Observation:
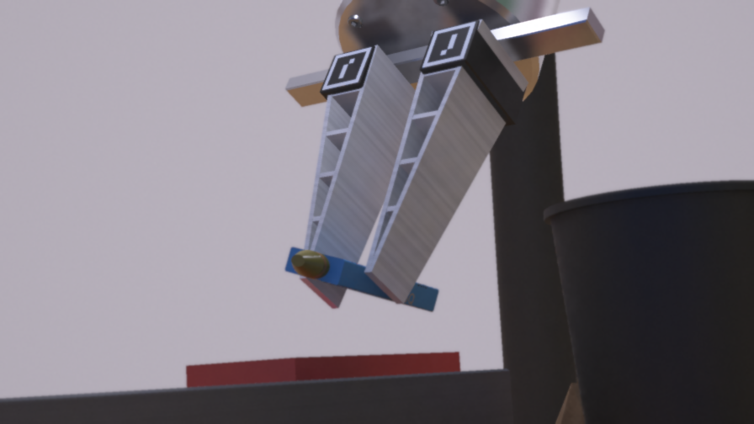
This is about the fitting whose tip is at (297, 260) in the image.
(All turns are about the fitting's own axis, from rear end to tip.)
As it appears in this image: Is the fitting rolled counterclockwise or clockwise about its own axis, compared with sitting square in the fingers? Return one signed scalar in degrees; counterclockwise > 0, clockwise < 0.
-15
